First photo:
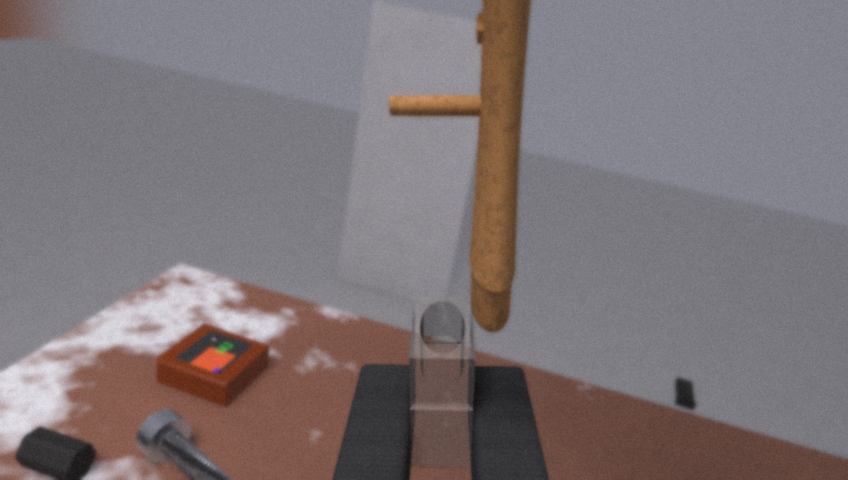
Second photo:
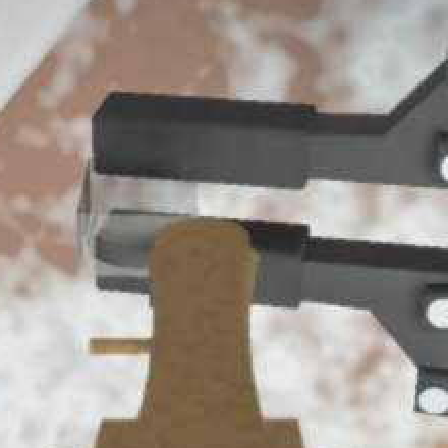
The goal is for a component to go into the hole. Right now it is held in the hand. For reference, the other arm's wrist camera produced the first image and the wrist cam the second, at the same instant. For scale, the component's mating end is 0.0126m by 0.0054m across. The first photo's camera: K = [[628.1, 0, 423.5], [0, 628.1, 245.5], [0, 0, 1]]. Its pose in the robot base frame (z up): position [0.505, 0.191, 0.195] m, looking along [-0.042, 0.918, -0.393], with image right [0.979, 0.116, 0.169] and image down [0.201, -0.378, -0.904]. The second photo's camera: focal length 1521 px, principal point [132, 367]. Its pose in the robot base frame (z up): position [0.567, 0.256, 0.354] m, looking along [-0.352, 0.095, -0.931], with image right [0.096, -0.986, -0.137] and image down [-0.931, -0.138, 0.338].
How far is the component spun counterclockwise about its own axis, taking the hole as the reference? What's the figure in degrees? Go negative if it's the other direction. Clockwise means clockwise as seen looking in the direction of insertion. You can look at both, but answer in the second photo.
1
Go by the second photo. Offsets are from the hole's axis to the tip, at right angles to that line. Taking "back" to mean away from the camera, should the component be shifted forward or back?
back
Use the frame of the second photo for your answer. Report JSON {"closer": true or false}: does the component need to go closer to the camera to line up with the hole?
{"closer": false}
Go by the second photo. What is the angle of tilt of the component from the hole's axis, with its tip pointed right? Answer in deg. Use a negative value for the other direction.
-1
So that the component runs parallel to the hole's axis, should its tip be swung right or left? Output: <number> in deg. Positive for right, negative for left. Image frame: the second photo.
1
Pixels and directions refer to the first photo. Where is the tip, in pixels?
[489, 306]
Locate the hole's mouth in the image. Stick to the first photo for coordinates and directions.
[442, 325]
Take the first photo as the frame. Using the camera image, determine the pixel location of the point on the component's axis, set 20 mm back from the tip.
[497, 170]
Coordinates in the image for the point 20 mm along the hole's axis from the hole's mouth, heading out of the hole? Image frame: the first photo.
[443, 210]
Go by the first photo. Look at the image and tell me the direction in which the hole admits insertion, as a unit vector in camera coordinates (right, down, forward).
[0.00, 0.88, 0.47]
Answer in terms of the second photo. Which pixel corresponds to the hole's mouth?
[136, 246]
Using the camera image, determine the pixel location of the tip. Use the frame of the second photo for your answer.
[202, 234]
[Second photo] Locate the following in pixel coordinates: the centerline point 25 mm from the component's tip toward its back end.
[201, 321]
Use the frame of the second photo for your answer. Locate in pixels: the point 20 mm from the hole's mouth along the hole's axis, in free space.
[127, 310]
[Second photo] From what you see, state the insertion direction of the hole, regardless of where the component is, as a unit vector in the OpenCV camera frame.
[0.06, -0.50, 0.87]
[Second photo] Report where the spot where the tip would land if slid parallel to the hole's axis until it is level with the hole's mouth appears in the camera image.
[203, 205]
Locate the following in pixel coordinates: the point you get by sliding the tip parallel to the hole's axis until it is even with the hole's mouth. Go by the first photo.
[486, 364]
